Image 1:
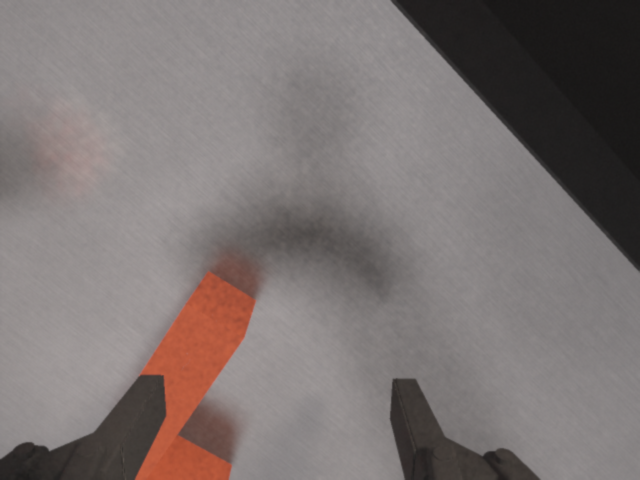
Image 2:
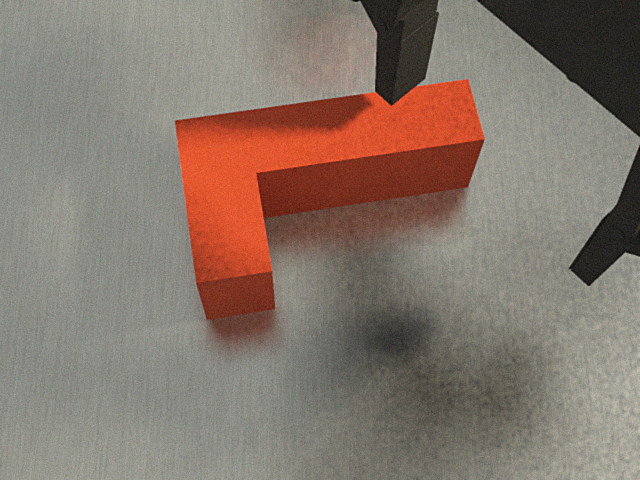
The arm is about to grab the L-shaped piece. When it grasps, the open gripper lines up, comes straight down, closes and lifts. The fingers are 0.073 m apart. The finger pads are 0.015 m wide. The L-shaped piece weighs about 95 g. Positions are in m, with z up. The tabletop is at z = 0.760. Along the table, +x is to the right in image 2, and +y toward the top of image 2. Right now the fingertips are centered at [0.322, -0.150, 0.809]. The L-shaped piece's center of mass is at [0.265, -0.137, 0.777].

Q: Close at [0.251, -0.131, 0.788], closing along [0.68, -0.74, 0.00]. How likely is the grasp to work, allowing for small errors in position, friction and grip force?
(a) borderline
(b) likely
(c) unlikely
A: b
